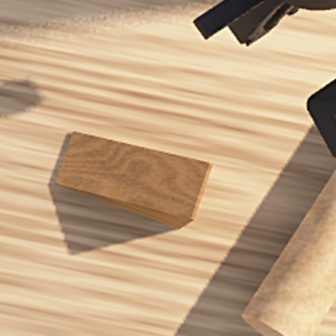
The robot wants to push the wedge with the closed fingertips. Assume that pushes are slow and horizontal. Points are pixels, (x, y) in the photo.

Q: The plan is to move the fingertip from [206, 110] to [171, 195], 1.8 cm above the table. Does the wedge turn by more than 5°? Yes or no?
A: Yes
